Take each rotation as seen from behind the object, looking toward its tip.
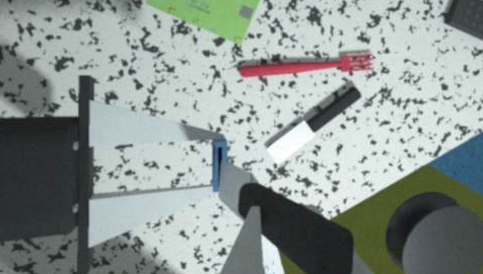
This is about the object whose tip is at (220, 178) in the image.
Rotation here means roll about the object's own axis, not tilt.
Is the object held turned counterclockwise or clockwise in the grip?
Clockwise
